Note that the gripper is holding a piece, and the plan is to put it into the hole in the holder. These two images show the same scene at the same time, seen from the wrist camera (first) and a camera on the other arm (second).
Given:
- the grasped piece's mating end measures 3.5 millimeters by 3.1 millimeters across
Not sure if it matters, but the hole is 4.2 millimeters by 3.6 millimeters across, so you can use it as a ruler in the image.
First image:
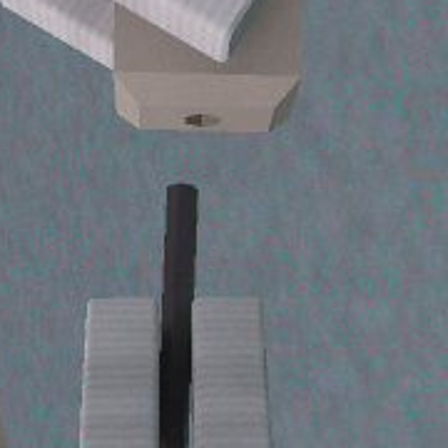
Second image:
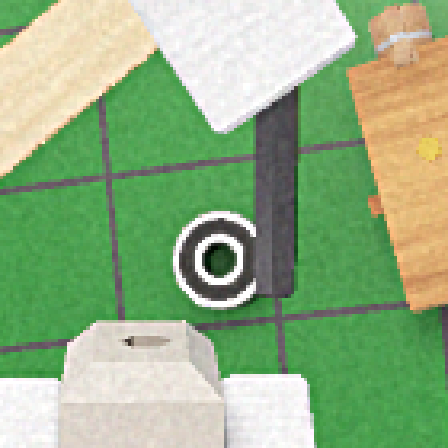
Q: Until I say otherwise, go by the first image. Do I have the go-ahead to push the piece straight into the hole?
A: No. Roll the piece 17° clockwise, as seen from its tail end. Move the piece 2.0 mm right and 9.9 mm closer to the camera. Then slide it straight in.
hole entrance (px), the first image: (202, 120)
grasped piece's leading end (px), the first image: (182, 186)
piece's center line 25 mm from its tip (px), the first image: (173, 416)
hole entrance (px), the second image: (146, 341)
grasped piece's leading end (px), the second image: (275, 293)
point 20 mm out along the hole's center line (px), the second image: (143, 82)
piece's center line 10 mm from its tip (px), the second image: (276, 164)
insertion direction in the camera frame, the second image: [0.00, 0.96, 0.30]
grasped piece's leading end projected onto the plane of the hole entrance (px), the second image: (274, 345)
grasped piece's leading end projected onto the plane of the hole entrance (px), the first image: (183, 150)
